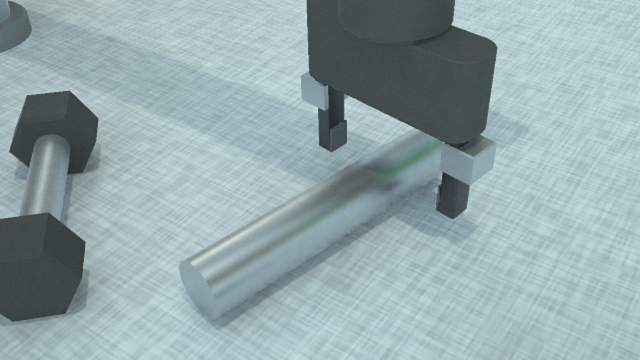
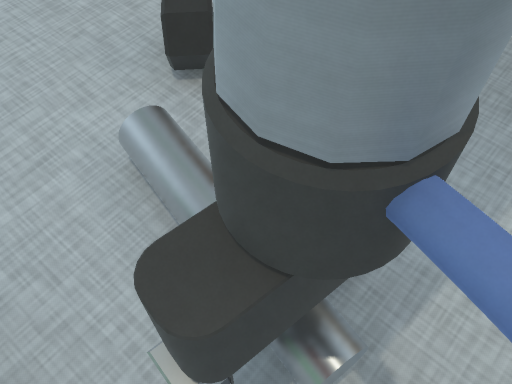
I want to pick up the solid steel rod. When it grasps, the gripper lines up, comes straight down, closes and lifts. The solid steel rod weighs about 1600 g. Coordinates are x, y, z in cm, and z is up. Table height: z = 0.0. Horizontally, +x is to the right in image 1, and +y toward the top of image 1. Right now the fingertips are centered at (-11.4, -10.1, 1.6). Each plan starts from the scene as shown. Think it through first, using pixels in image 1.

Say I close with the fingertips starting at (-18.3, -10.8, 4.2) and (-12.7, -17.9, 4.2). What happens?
Open fingertips: (283, 151) and (377, 223)
Their height above the table: 4.2 cm
Way in: clear.
Between the pads: nothing. They close 0.4 cm short of it.
Answer: The fingers miss it, and close on air.

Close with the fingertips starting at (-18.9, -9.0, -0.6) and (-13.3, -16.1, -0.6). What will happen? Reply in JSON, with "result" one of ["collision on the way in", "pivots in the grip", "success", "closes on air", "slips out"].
Open fingertips: (278, 191) and (364, 261)
Their height above the table: -0.6 cm
Way in: a finger hits the table at (374, 250).
Answer: {"result": "collision on the way in"}

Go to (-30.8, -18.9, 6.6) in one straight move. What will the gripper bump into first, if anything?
Path of the gripper's tip: (388, 175) to (40, 206)
Height above the table: 1.6 cm to 6.6 cm
Nothing is in the way.
Answer: Nothing
